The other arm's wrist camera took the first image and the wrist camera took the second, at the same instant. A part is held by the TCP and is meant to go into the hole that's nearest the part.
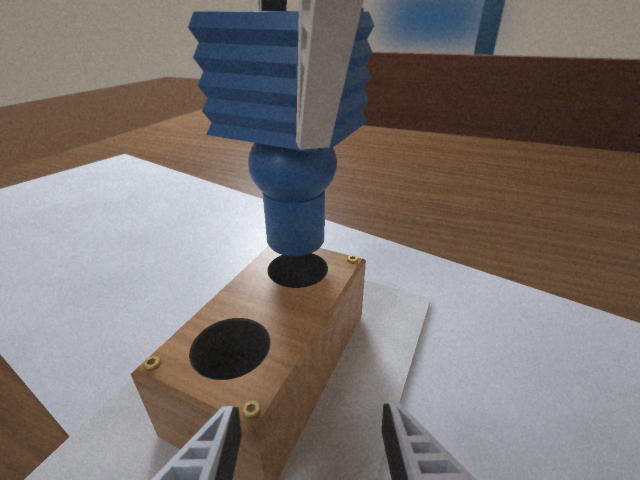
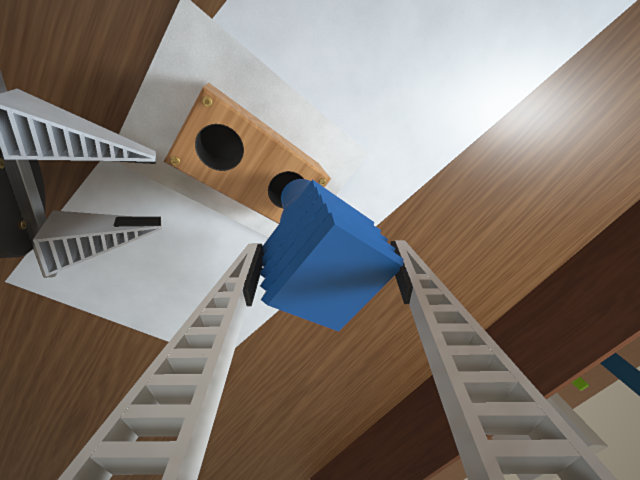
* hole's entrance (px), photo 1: (297, 268)
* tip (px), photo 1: (295, 240)
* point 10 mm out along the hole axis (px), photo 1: (297, 251)
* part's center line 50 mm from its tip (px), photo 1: (291, 141)
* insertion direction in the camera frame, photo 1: [0.00, 0.85, 0.53]
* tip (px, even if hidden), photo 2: (300, 197)
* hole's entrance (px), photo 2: (288, 190)
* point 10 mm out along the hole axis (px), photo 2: (290, 196)
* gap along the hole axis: 12 mm
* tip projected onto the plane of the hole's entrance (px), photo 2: (297, 190)
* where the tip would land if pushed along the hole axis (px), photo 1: (296, 260)
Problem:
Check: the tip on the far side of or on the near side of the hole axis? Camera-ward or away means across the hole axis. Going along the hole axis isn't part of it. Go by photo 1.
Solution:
far side
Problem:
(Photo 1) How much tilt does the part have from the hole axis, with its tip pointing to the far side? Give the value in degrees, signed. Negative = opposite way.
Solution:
1
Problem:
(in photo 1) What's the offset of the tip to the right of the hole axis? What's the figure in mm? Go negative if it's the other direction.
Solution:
0
